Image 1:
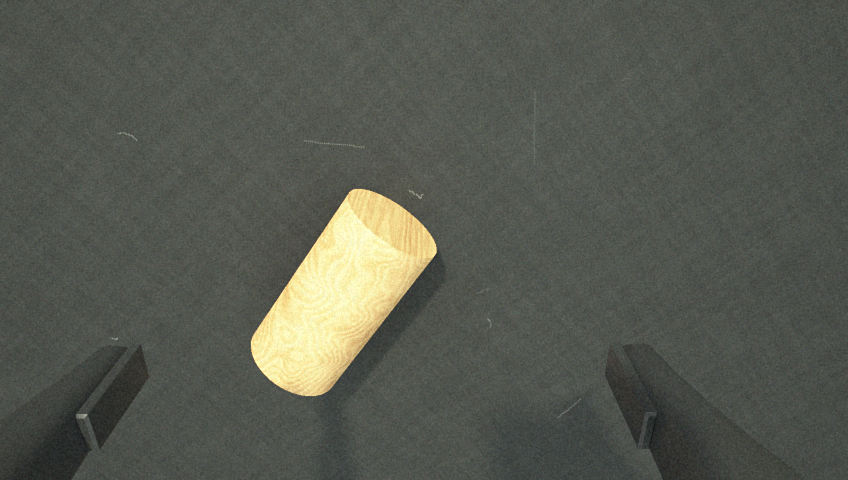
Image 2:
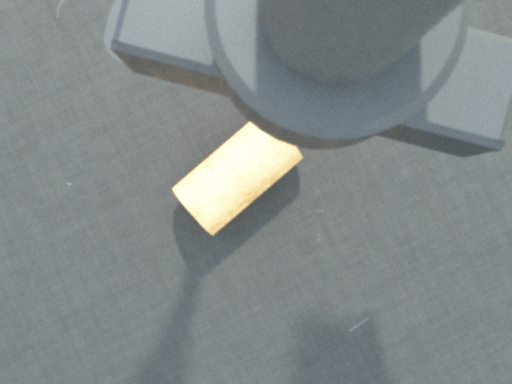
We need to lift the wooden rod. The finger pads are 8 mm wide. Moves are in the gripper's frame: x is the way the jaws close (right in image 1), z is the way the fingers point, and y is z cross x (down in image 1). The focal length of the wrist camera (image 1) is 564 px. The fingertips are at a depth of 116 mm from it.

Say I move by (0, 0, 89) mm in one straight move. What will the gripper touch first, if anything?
Nothing
